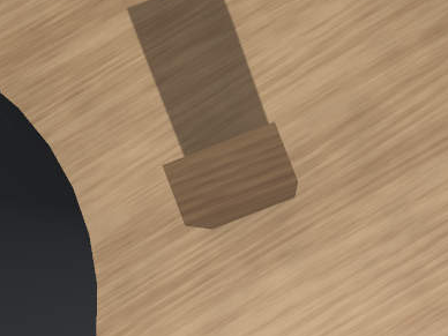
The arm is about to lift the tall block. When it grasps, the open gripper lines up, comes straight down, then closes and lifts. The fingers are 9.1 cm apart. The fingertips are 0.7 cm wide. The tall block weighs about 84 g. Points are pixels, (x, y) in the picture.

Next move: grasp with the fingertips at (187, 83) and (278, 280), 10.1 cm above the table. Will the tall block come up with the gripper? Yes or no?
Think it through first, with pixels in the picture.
Way in: clear.
The fingers overlap it by 0.5 cm from their tips.
Width at the pads: 2.6 cm
Once gripped, the pads press on it head-on.
Weight: about 84 g
Center of mass: (238, 183), 0.2 cm horizontally from the middle of where it's gripped
The pads can hold that.
Answer: Yes
